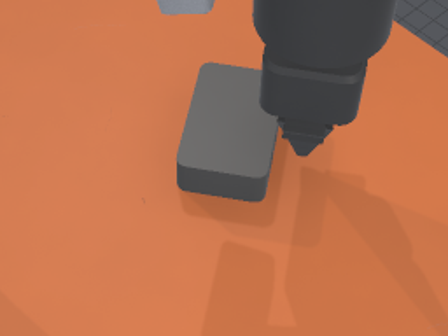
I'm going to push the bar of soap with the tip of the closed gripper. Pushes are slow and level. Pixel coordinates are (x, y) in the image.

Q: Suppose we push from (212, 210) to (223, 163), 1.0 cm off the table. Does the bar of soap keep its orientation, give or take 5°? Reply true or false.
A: true

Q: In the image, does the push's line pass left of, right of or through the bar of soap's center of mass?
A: Through it

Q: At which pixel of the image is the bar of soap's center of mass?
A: (232, 130)

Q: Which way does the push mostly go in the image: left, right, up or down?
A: up
